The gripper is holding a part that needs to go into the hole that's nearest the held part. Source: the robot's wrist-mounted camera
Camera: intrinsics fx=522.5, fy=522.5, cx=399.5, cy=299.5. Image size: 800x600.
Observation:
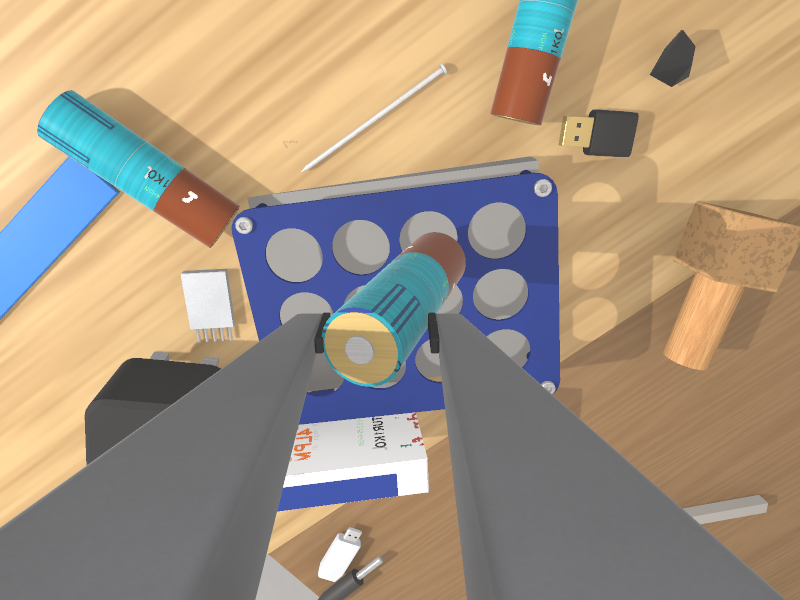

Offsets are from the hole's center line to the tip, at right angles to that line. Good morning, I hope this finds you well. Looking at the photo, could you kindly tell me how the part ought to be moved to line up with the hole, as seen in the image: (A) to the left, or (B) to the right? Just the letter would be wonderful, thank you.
A
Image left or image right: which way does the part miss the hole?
Image right
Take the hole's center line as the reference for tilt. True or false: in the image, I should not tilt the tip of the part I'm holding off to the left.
False
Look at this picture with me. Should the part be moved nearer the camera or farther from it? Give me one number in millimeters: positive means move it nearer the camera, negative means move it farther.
+4.3 mm
